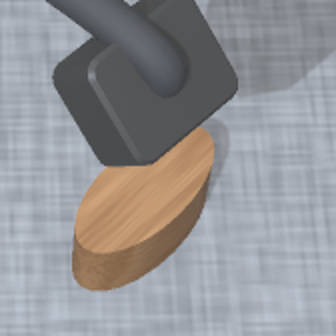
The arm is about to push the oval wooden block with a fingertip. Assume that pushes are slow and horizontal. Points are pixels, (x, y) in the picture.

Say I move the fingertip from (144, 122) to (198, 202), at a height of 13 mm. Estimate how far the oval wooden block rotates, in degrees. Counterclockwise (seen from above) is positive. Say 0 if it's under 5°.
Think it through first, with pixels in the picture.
In the picture, it goes mostly down.
The center of mass is at (142, 207).
The push's line passes right of the center of mass.
Pushing down, right of the center of mass, turns it clockwise.
Answer: -42
